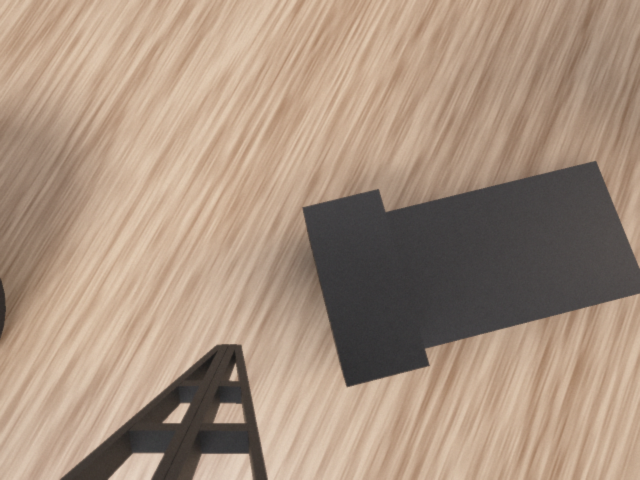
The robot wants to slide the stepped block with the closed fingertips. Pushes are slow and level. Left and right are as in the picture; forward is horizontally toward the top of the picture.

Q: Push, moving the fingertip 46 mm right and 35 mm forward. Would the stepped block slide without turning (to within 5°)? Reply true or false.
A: false

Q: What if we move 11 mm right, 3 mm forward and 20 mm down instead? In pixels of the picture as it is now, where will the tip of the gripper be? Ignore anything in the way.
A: [273, 338]

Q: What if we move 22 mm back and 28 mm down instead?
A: [244, 404]

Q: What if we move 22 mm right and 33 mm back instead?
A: [297, 462]

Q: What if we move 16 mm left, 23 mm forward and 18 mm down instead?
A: [201, 281]

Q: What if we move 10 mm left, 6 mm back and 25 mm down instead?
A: [218, 361]

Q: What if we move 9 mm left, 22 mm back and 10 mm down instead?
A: [207, 418]

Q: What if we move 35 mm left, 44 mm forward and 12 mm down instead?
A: [149, 224]
